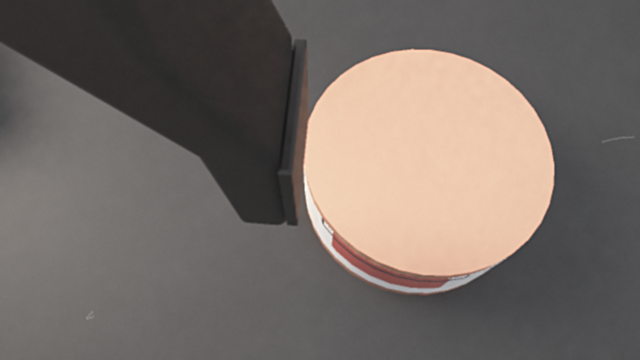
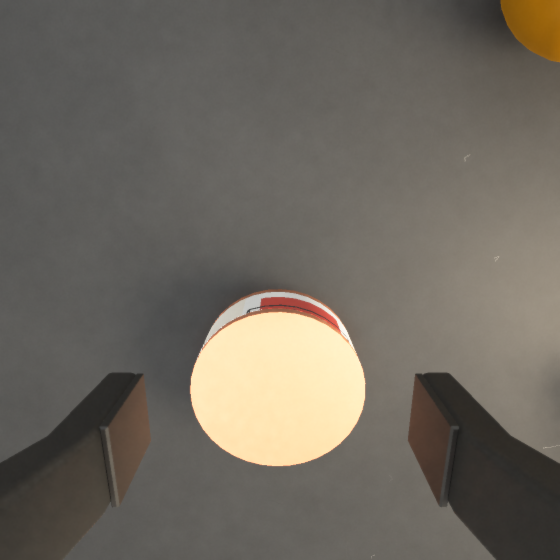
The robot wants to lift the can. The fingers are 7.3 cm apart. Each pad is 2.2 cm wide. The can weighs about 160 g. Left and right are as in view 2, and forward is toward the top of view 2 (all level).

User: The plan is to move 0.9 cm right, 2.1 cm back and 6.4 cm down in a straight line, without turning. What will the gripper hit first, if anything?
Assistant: Nothing
